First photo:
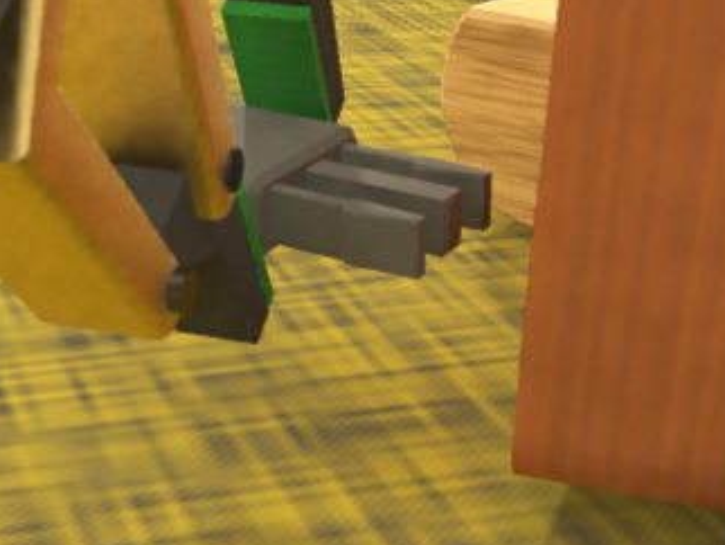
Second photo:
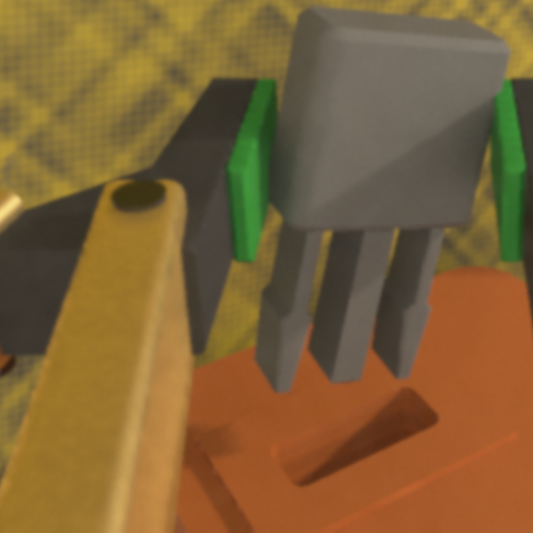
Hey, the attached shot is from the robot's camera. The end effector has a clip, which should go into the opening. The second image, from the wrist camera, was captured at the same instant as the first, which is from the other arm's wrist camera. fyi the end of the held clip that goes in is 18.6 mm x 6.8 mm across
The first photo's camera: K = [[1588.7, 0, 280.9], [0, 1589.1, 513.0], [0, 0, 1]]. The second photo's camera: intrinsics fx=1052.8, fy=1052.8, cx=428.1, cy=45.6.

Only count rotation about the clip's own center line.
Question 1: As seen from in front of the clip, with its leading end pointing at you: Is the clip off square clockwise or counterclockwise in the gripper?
Clockwise
